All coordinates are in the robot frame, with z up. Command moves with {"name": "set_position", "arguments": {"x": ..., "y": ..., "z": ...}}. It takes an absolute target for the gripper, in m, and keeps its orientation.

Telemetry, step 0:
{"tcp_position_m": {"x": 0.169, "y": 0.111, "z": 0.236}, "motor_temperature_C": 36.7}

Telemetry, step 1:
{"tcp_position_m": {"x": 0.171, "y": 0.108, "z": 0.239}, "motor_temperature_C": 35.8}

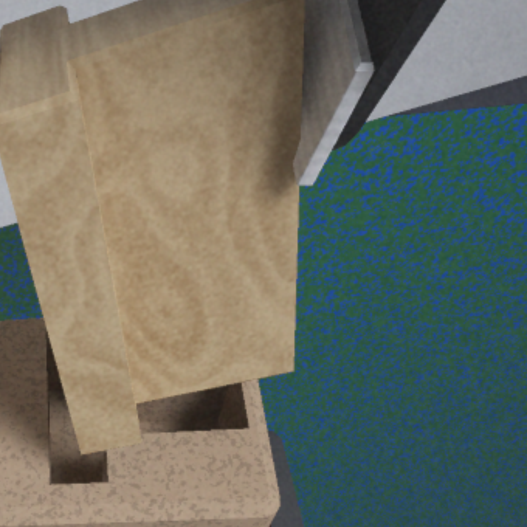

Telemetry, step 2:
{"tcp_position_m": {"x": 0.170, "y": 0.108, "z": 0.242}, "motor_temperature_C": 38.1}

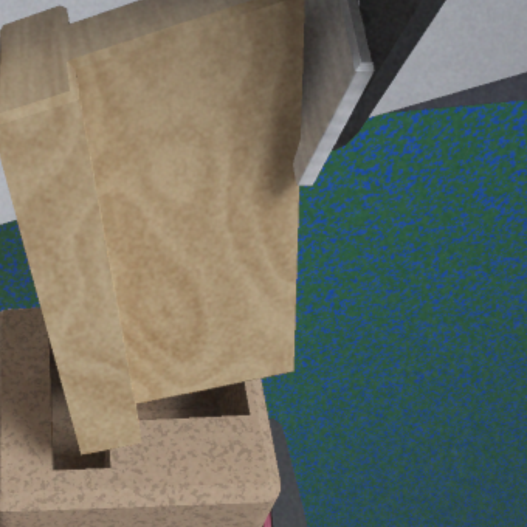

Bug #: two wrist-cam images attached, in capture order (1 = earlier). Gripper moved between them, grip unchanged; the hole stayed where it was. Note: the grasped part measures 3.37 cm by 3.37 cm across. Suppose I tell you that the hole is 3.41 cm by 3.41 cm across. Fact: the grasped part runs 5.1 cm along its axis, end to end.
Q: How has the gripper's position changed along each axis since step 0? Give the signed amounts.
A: {"x": 0.001, "y": -0.003, "z": 0.006}

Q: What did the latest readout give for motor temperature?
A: 38.1 C
